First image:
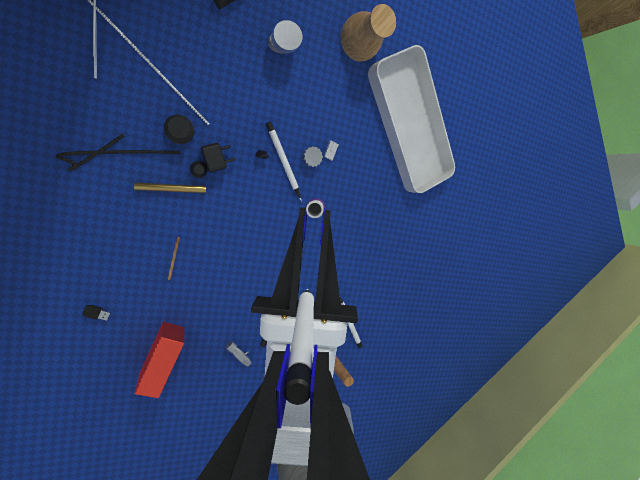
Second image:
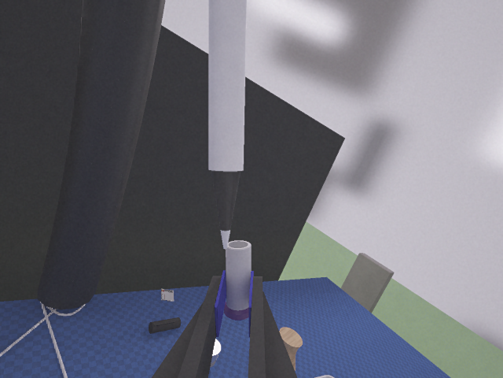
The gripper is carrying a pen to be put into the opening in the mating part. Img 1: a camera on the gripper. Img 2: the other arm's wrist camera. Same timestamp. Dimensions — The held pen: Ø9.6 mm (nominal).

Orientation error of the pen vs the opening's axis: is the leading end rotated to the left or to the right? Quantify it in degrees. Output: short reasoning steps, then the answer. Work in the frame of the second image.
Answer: Leading end at (225, 248)
50 mm back along its center line: (227, 66)
If it were straight, that would be at (222, 65)
The difference has a component of 4.9 px to the right
At about 3.84 px/mm, that's 4.9 / 3.84 = 1.3 mm
Its back end leans asin(1.3 / 50) = 1° that way, so its leading end points to the left
=> Left, 1°
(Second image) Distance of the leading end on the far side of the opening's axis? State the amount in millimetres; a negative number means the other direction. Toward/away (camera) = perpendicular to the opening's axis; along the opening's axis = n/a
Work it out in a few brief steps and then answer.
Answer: Leading end at (225, 248), opening at (238, 244)
Gap along the axis ≈ 20.1 mm
Pushed straight in, it lands at (226, 311)
Its miss has a component of 61.8 px nearer to the camera
Scale that way ≈ 1.09 px/mm
Offset = 61.8 / 1.09 = 56.7 mm
=> -56.7
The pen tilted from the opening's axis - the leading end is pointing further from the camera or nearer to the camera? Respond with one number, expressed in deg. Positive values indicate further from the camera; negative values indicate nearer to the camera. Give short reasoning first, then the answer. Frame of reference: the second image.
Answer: If it were straight, the pen would be seen about 69° from end-on
It's seen about 69° from end-on
Its back end leans 69 - 69 = 0°
=> 0
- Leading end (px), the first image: (307, 289)
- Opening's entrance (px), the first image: (314, 209)
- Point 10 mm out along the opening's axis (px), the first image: (314, 210)
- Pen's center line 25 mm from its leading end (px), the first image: (306, 300)
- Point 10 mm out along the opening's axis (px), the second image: (238, 225)
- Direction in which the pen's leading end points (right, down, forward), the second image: [-0.03, 0.99, 0.16]
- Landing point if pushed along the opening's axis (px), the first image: (308, 282)
